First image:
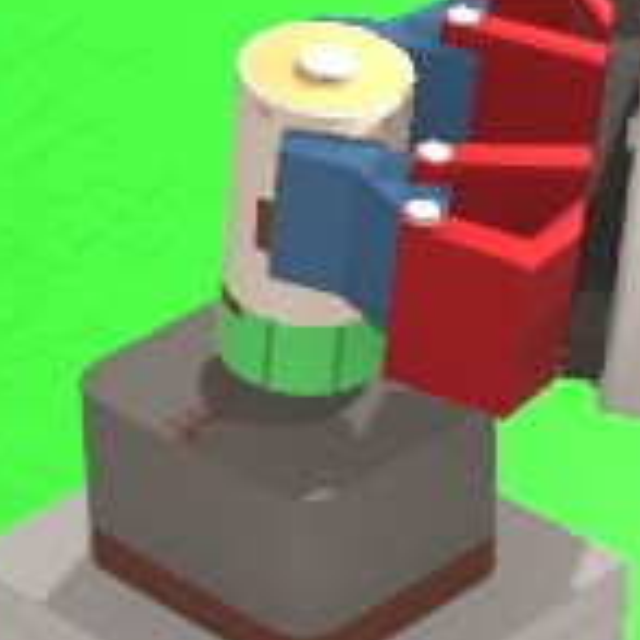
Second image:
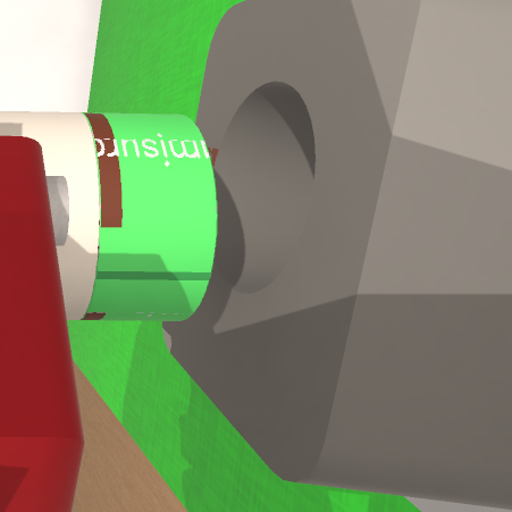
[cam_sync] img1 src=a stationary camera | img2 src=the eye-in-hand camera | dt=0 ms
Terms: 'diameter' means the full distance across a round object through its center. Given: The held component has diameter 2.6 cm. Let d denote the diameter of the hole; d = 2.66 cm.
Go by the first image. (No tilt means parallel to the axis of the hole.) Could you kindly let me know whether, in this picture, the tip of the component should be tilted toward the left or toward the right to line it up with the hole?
The tip should be tilted toward the right.

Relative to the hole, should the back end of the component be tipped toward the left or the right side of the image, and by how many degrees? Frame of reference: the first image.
Toward the left side, 5 degrees

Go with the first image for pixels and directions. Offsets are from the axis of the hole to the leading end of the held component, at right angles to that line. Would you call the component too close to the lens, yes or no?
Yes

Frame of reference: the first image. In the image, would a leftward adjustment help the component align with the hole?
Yes

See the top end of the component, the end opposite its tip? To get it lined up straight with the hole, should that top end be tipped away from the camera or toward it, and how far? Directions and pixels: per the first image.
Away from the camera, 4 degrees.

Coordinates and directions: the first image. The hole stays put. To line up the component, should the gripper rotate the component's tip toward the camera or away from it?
Rotate the tip 4° toward the camera.

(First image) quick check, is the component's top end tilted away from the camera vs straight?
no
